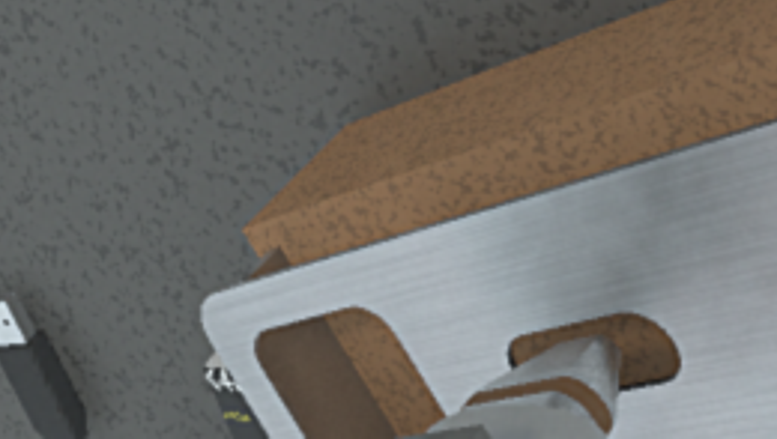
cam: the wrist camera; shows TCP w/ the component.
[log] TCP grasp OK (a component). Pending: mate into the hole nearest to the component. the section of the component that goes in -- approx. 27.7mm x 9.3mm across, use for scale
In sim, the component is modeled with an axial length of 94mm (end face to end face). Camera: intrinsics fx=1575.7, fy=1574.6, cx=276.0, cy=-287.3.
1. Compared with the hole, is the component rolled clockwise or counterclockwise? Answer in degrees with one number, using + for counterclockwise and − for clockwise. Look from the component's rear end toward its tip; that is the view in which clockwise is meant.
4
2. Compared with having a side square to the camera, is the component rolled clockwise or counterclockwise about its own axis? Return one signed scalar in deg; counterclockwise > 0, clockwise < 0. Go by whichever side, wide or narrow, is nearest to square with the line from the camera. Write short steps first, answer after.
Across its tip, its midline runs from [579, 338] to [596, 363]
Square to the camera, that would run from [576, 340] to [599, 361]
So it's rolled about 23° clockwise
Answer: -23
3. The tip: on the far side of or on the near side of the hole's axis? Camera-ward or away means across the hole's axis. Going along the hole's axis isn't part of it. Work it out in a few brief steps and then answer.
Tip at [587, 351], hole at [590, 358]
Gap along the axis ≈ 1.1 mm
Pushed straight in, it lands at [590, 346]
Its miss has a component of 10.0 px to the near side
Scale that way ≈ 4.84 px/mm
Offset = 10.0 / 4.84 = 2.1 mm
Answer: near side
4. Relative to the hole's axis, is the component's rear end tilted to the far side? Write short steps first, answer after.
Tip at [587, 351]
10 mm back along its center line: [550, 397]
If it were straight, that would be at [558, 397]
The difference has a component of 6.1 px to the far side
At about 4.88 px/mm, that's 6.1 / 4.88 = 1.2 mm
Its rear end leans asin(1.2 / 10) = 7° that way, so its tip points to the near side
Answer: yes
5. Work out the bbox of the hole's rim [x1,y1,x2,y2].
[507, 311, 680, 402]
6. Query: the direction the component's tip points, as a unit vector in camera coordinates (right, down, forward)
[0.65, -0.38, 0.66]
